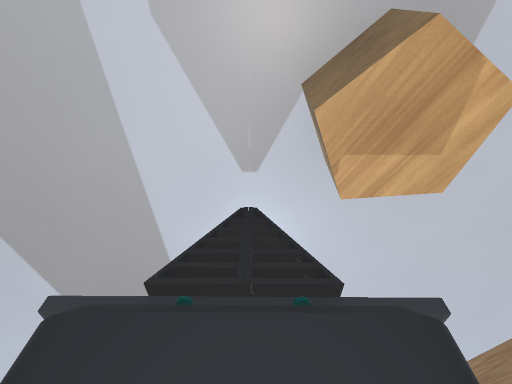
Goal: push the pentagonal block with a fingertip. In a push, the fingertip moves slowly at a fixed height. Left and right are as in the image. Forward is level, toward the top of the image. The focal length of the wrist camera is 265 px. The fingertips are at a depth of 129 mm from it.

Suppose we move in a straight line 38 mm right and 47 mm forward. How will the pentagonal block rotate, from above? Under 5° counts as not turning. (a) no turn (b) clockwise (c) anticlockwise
b

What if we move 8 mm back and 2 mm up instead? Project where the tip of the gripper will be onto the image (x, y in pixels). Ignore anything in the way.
[249, 231]

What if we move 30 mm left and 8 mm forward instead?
[183, 204]

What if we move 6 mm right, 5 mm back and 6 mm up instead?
[260, 232]
